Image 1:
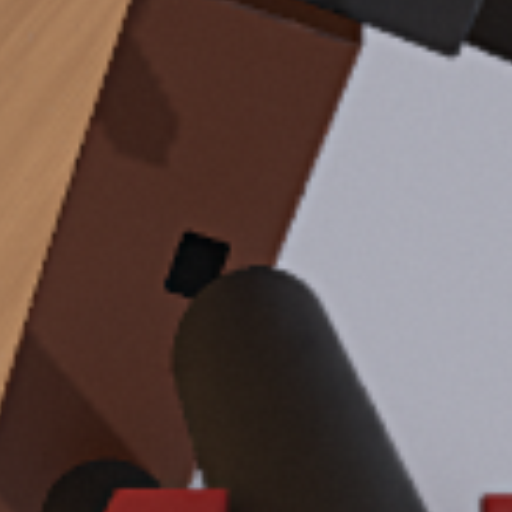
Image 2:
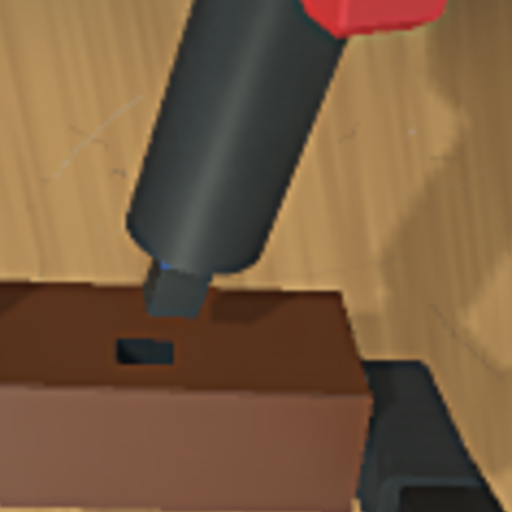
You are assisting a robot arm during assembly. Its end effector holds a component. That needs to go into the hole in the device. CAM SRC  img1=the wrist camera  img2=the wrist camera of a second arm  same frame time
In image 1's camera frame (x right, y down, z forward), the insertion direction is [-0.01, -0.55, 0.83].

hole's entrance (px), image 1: (197, 267)
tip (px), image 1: (233, 306)
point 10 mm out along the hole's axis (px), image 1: (186, 323)
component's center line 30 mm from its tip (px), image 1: (296, 469)
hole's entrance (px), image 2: (144, 351)
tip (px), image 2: (169, 304)
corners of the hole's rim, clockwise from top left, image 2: (115, 338), (172, 340), (174, 365), (115, 363)
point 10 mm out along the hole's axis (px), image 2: (150, 271)
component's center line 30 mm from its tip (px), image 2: (256, 58)
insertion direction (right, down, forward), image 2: [-0.06, 0.89, 0.45]
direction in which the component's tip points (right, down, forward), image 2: [-0.23, 0.80, 0.56]
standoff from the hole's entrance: 8 mm
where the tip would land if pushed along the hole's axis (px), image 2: (163, 372)
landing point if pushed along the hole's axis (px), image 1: (240, 260)

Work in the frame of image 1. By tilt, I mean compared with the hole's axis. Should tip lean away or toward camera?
toward

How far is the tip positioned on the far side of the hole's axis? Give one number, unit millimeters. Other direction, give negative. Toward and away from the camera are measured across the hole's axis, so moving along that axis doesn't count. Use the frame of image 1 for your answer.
-1

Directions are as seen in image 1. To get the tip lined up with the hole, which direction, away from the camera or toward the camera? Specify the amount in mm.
away, 1 mm

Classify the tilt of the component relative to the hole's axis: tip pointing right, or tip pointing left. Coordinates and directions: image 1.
left

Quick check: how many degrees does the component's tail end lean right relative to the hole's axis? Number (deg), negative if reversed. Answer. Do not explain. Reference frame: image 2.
+11

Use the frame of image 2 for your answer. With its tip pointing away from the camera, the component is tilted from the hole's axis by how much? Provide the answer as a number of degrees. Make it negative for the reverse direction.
+8

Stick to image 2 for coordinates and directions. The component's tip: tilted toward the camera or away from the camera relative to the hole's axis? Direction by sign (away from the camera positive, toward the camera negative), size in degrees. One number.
+8
